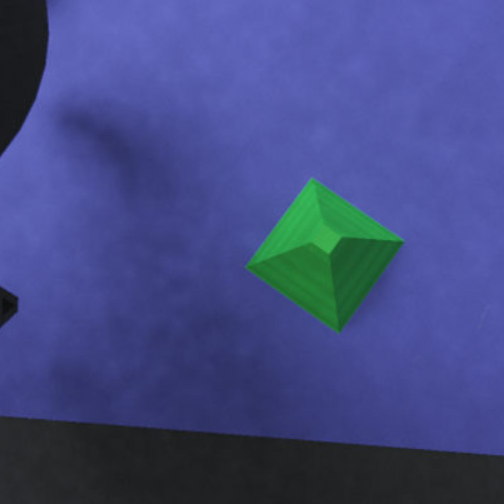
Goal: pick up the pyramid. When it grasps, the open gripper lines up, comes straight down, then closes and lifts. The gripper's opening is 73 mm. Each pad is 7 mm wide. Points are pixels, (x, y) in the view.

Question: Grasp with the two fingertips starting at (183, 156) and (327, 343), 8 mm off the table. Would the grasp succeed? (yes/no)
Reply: no
